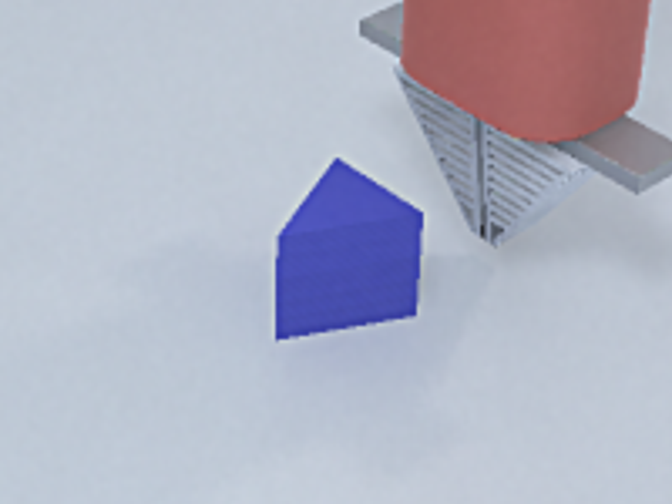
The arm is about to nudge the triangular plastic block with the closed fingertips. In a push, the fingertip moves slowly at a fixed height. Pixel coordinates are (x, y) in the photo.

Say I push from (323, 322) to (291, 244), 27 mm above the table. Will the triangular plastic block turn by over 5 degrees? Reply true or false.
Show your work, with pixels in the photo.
In the photo, it goes mostly up.
The center of mass is at (343, 253). Projected to the push's height, it's at (344, 226).
The push's line passes left of the center of mass.
Pushing up, left of the center of mass, turns it clockwise.
Answer: true
